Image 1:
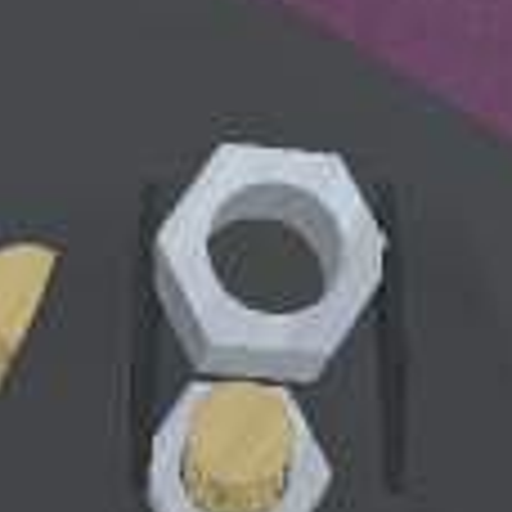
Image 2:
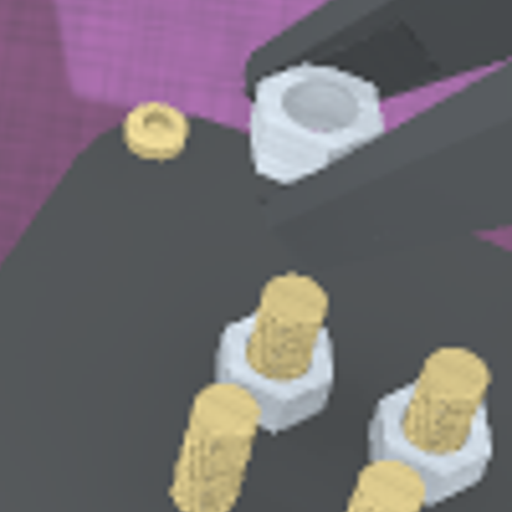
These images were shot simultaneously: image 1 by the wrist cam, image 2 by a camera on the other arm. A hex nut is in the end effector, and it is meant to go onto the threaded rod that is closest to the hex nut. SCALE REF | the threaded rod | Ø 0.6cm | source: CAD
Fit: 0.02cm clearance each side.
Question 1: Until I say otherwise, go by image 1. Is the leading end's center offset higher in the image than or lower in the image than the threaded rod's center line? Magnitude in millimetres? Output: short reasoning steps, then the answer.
Leading end at (258, 280), threaded rod at (240, 432)
Gap along the axis ≈ 19.1 mm
Pushed straight on, it lands at (243, 386)
Its miss has a component of 45.8 px toward the top of the picture
Scale that way ≈ 18.0 px/mm
Offset = 45.8 / 18.0 = 2.5 mm
So: higher, 2.5 mm
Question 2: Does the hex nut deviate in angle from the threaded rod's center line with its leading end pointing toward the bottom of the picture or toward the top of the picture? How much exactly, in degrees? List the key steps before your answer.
Leading end at (258, 280)
10 mm back along its center line: (293, 212)
If it were straight, that would be at (269, 211)
The difference has a component of 1.0 px toward the bottom of the picture
At about 21.54 px/mm, that's 1.0 / 21.54 = 0.0 mm
Its top leans asin(0.0 / 10) = 0° that way
So: 0°
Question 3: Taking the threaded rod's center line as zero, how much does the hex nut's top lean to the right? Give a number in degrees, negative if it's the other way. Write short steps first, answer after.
Leading end at (258, 280)
10 mm back along its center line: (293, 212)
If it were straight, that would be at (269, 211)
The difference has a component of 24.8 px to the right
At about 22.66 px/mm, that's 24.8 / 22.66 = 1.1 mm
Its top leans asin(1.1 / 10) = 6° that way, so its leading end points to the left
So: 6
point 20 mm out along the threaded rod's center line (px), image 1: (256, 326)
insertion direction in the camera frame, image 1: [-0.05, 0.42, 0.90]
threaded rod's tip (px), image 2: (295, 298)
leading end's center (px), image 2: (309, 153)
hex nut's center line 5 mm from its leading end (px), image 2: (320, 106)
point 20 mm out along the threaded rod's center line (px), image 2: (341, 146)
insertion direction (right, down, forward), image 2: [-0.05, 0.50, 0.87]
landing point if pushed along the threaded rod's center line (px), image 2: (267, 297)
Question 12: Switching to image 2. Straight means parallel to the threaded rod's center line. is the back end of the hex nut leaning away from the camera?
yes
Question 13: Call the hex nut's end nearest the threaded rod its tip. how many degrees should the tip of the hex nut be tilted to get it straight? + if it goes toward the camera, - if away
-6°
